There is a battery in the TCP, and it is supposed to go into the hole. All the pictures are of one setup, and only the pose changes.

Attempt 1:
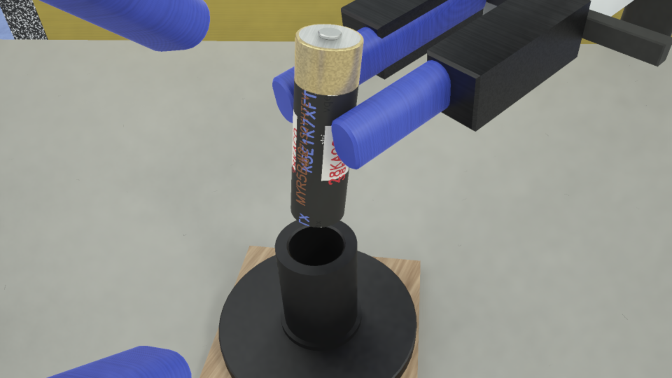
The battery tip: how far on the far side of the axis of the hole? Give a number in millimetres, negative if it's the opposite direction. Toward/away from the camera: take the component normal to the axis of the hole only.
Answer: 1.0
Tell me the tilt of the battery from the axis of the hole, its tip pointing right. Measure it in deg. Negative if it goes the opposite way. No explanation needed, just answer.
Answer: -6
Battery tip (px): [317, 209]
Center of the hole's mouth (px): [316, 243]
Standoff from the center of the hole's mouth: 17.6 mm

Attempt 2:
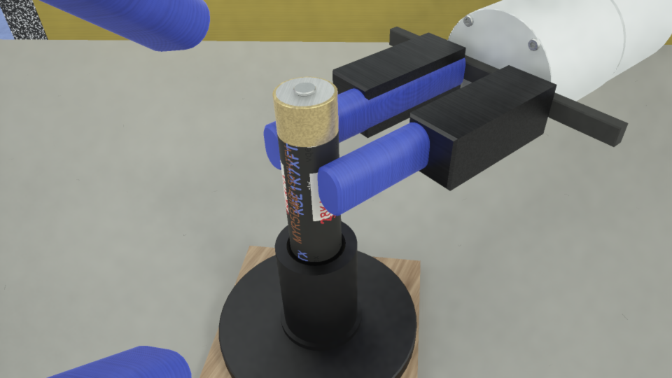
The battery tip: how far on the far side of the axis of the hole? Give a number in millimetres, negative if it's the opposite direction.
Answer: 0.0
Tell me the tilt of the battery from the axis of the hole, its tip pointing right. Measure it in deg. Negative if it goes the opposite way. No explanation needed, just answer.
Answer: 0
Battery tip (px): [316, 243]
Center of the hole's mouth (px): [316, 243]
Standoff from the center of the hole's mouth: 0.1 mm

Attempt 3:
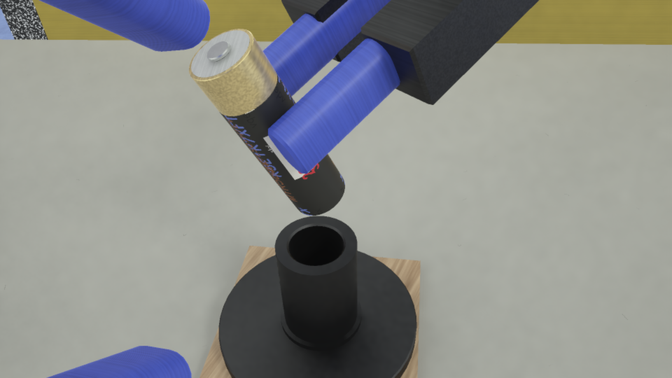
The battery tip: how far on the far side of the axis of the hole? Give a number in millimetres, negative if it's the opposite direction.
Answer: 1.9
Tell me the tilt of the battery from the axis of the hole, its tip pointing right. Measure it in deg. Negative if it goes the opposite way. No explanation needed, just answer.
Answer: 22
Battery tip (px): [319, 192]
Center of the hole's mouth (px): [316, 243]
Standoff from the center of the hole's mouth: 25.4 mm
